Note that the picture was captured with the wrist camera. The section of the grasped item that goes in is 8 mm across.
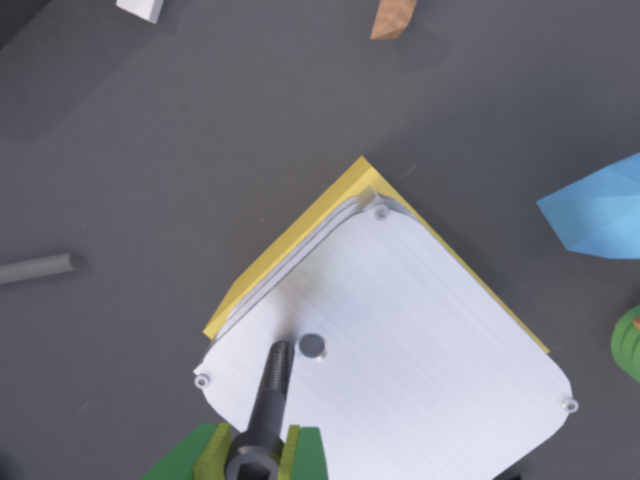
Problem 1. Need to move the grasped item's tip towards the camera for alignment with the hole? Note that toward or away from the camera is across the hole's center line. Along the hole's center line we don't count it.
yes
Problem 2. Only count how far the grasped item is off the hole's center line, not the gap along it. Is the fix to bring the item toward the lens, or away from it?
Toward the lens, 2 mm.
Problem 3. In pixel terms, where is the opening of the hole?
(311, 348)
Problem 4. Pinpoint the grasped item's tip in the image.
(282, 351)
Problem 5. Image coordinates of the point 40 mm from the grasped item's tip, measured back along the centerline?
(260, 444)
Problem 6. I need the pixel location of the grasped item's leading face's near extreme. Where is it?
(283, 340)
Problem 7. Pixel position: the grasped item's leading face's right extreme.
(294, 353)
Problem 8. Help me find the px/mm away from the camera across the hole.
3.0
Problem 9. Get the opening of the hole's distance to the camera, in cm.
13.7 cm
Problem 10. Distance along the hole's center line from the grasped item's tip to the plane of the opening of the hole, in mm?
1 mm
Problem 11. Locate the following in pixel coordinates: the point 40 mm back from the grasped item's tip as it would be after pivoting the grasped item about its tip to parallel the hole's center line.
(260, 444)
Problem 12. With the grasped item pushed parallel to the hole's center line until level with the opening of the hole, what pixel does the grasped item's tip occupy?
(282, 350)
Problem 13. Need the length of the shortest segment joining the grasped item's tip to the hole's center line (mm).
9 mm
